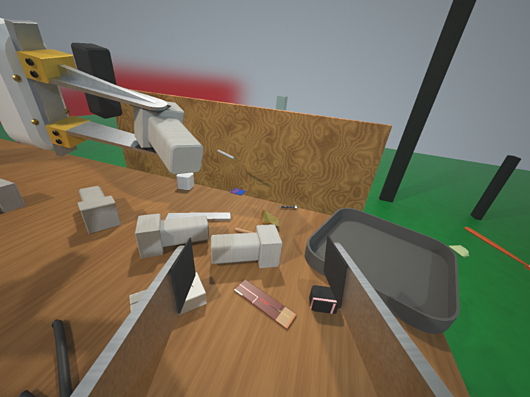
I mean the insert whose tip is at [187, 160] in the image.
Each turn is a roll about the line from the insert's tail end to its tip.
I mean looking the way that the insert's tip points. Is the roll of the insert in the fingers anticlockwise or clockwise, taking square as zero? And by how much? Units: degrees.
Anticlockwise, 4°
